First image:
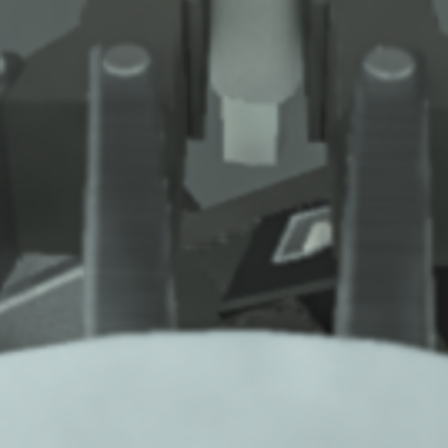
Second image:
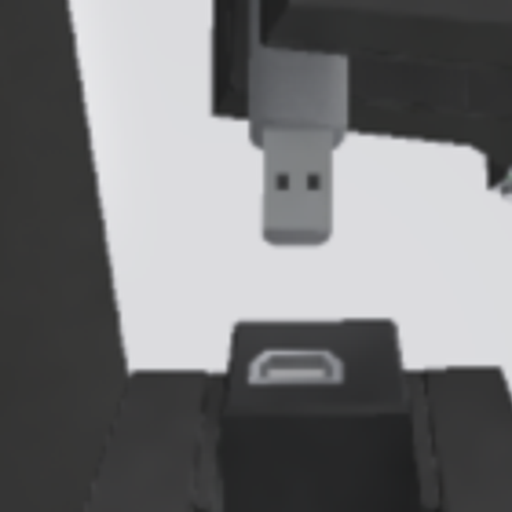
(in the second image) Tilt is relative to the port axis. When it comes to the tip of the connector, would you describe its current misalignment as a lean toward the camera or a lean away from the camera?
Toward
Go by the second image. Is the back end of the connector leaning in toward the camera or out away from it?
away
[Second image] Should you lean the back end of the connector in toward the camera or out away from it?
toward
